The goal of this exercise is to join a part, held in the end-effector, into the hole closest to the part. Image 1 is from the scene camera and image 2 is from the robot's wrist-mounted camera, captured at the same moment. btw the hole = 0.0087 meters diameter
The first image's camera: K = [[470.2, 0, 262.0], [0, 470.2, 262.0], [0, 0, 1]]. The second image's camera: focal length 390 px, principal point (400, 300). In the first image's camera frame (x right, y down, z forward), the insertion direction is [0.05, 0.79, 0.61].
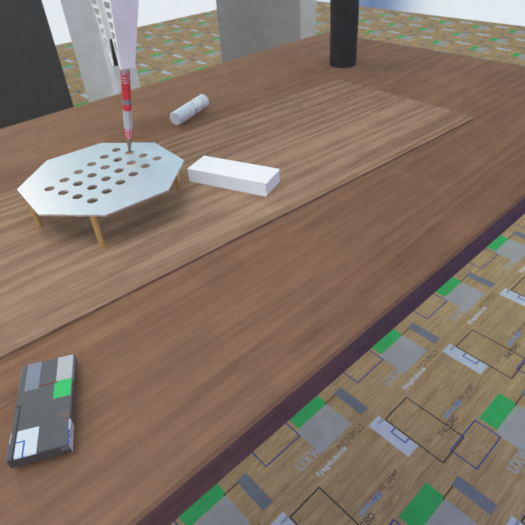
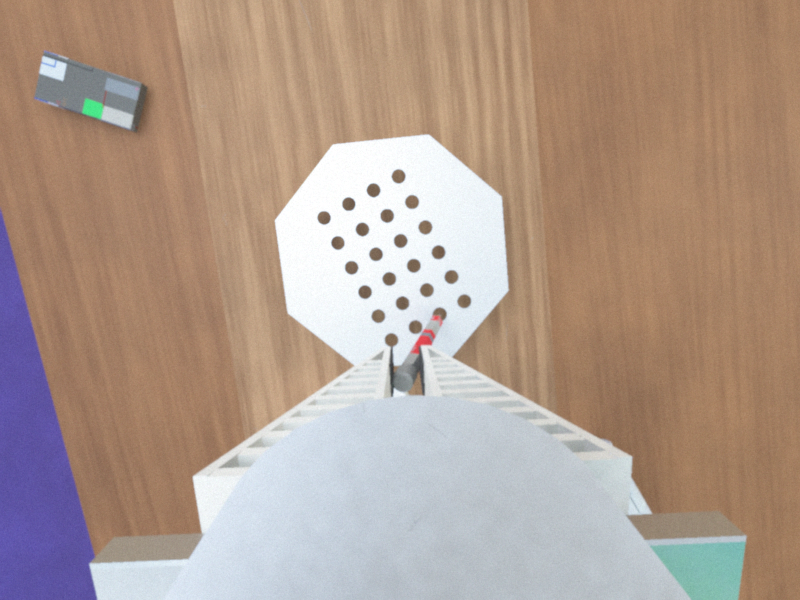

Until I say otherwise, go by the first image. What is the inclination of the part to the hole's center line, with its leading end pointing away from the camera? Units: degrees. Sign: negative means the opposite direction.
11
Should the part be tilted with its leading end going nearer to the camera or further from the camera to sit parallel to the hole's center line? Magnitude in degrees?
Nearer, 11 degrees
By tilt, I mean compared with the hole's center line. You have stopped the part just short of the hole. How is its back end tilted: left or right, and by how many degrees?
Right, 9°
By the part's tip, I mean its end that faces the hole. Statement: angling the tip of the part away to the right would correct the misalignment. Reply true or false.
true
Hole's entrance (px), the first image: (129, 152)
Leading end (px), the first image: (129, 152)
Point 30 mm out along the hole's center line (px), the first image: (122, 121)
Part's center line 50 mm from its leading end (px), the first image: (126, 103)
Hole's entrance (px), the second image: (439, 314)
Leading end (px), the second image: (439, 314)
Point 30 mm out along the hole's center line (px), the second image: (445, 322)
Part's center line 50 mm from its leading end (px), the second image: (425, 339)
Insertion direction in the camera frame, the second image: [0.00, -0.11, 0.99]
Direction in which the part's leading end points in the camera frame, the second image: [0.23, -0.20, 0.95]
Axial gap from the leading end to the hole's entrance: 0.0 cm
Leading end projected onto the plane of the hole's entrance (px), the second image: (439, 314)
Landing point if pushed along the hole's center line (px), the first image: (129, 152)
